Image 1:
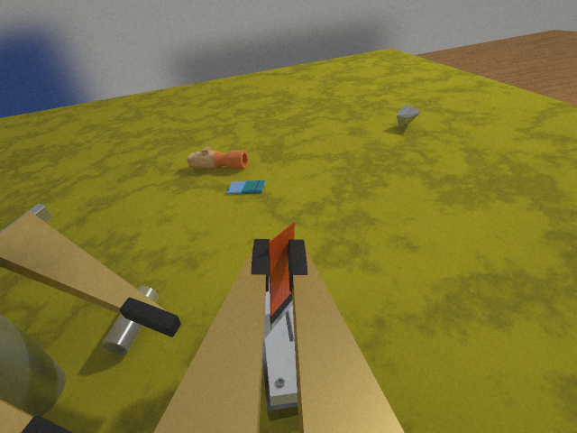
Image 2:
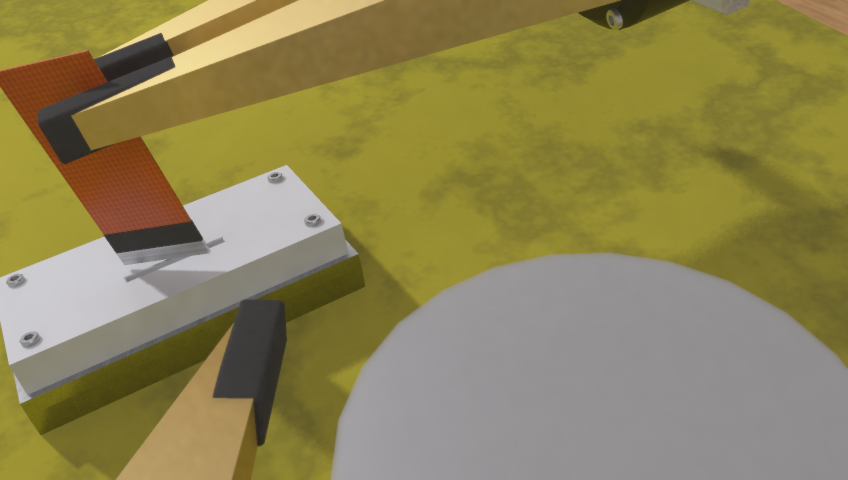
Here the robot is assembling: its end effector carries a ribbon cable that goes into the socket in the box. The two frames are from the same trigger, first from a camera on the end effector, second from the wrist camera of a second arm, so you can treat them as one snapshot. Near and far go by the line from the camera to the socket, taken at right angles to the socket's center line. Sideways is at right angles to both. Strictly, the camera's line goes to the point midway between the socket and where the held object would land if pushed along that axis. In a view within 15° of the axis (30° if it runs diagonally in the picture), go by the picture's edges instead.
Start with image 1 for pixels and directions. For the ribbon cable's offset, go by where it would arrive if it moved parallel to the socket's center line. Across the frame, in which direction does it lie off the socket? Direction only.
left
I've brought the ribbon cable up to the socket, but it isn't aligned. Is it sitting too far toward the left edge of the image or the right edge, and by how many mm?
The left edge, 3.4 mm
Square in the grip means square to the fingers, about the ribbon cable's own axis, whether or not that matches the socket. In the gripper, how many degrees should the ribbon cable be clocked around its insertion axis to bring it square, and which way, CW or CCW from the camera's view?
32° CCW
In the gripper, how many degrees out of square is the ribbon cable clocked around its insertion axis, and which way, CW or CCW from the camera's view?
32° CW
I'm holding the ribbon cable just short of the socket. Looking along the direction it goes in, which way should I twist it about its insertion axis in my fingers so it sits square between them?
Counterclockwise
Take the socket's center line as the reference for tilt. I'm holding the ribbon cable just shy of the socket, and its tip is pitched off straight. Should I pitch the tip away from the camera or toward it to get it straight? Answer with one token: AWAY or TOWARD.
AWAY
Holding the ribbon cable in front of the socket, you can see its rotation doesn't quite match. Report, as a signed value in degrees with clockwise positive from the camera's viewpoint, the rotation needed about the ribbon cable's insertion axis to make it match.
-39 degrees
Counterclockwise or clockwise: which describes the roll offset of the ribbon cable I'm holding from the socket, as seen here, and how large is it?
Clockwise, 39°.
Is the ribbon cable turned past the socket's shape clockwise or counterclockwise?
clockwise
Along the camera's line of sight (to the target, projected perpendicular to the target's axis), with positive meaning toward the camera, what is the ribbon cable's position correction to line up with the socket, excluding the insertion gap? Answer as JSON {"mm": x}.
{"mm": 1.6}
